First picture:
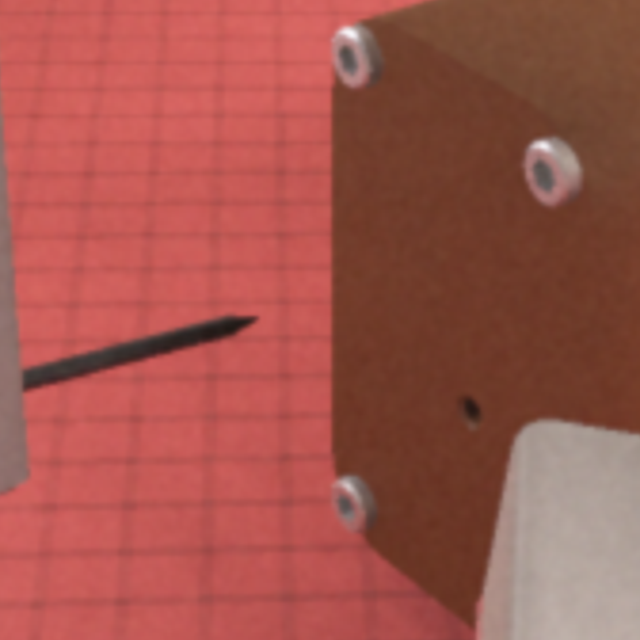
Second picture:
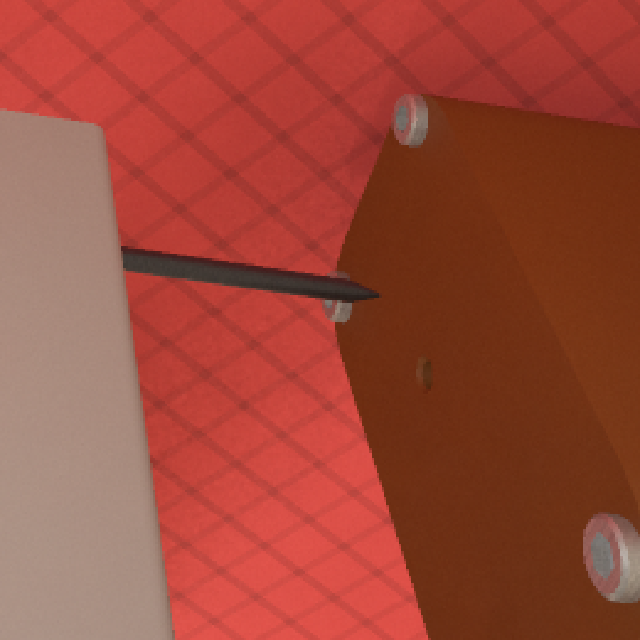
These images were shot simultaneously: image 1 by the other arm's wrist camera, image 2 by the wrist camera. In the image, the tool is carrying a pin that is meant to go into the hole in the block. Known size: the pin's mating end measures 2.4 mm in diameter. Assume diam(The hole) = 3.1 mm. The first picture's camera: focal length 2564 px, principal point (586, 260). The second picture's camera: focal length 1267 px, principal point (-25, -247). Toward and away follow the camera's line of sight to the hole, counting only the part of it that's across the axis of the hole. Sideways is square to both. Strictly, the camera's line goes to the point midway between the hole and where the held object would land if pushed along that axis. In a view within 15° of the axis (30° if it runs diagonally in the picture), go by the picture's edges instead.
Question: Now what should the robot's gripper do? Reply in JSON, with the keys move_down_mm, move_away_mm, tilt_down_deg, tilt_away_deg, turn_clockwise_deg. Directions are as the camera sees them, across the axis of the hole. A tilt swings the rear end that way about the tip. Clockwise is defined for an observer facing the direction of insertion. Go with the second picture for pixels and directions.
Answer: {"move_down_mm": 7.5, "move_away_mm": 18.8, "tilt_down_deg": 0, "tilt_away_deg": 5, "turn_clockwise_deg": 0}
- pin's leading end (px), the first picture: (259, 318)
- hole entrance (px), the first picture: (469, 412)
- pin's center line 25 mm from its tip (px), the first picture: (46, 374)
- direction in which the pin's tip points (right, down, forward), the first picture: [0.78, -0.21, 0.58]
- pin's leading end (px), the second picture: (379, 295)
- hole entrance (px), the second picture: (424, 374)
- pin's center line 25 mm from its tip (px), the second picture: (158, 263)
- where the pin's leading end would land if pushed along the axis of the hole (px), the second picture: (505, 313)
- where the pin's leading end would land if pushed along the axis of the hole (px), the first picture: (364, 278)
